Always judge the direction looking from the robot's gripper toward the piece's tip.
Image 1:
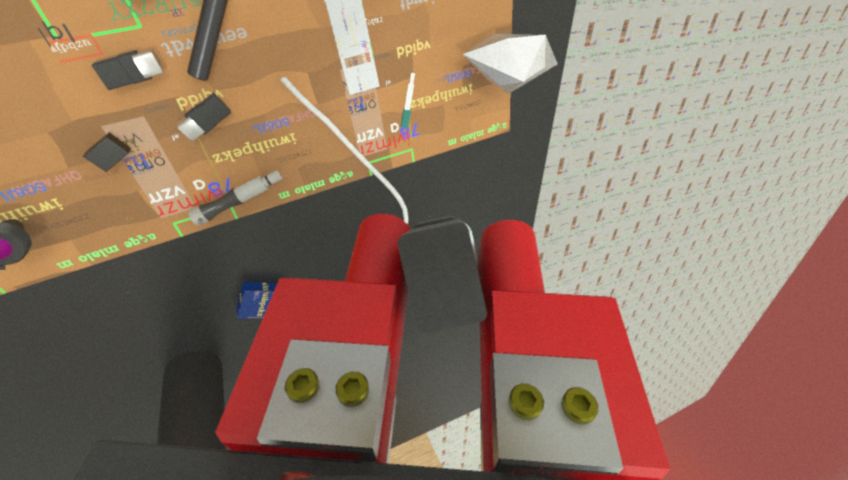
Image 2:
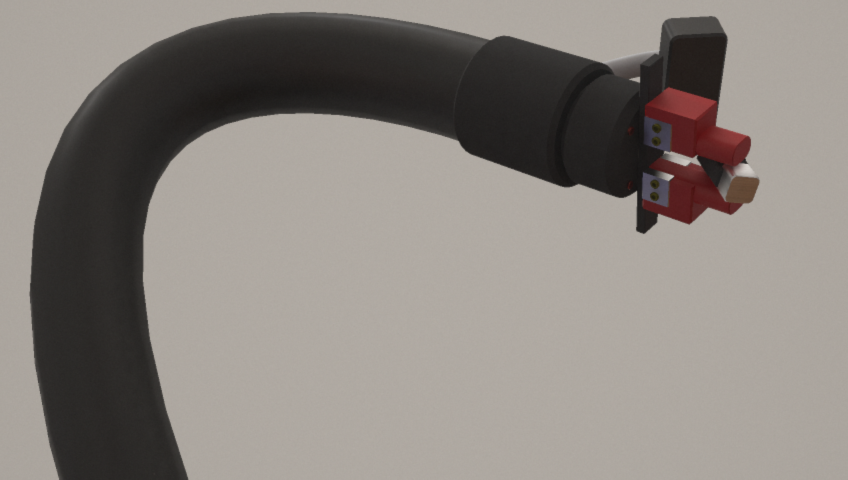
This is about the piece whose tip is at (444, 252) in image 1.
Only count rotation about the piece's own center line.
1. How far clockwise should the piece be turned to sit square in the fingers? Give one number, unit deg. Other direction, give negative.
15
